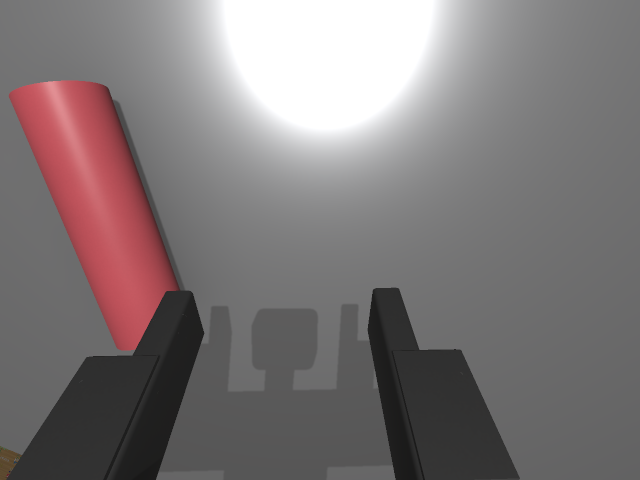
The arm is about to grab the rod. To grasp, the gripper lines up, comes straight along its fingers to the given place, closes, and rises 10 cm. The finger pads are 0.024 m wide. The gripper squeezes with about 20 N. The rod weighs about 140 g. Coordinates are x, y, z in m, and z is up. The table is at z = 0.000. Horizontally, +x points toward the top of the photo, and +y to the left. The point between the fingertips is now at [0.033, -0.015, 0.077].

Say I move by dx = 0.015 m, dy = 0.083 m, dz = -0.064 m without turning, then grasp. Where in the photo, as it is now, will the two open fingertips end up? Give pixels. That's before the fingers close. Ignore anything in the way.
[80, 236] and [199, 235]

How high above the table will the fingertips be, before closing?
0.013 m

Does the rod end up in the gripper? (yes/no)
yes

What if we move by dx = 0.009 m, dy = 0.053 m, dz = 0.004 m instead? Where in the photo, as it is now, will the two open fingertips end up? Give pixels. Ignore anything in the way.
[39, 297] and [223, 294]

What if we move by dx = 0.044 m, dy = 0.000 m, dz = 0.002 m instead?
[185, 196] and [375, 195]

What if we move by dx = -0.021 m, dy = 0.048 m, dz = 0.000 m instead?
[79, 366] and [246, 362]

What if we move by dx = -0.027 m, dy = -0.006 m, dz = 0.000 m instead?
[221, 376] and [382, 373]

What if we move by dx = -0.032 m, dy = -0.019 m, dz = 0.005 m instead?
[251, 394] and [417, 391]

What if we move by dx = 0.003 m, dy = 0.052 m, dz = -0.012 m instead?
[76, 295] and [236, 292]

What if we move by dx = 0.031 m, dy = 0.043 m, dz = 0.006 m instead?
[52, 237] and [249, 235]
